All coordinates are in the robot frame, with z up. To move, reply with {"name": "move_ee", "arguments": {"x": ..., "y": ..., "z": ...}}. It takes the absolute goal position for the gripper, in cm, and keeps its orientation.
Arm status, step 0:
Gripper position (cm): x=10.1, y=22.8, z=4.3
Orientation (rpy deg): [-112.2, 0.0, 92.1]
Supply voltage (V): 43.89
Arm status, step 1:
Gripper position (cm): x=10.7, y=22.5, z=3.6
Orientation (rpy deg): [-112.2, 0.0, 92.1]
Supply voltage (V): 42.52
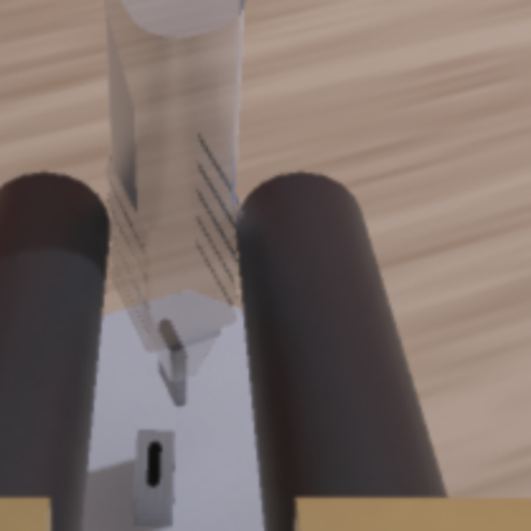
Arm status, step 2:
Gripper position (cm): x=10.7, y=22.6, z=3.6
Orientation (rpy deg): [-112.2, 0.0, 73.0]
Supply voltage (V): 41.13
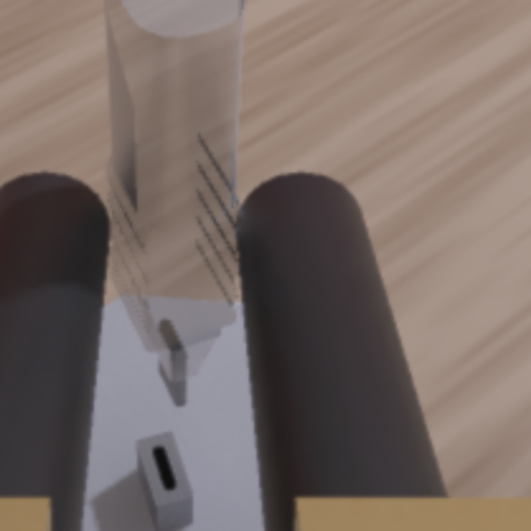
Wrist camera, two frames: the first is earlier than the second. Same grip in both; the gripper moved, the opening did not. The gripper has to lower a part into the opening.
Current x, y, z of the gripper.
x=10.7, y=22.6, z=3.6
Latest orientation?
[-112.2, 0.0, 73.0]
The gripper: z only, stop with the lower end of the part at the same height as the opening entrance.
{"name": "move_ee", "arguments": {"x": 10.7, "y": 22.6, "z": 2.4}}
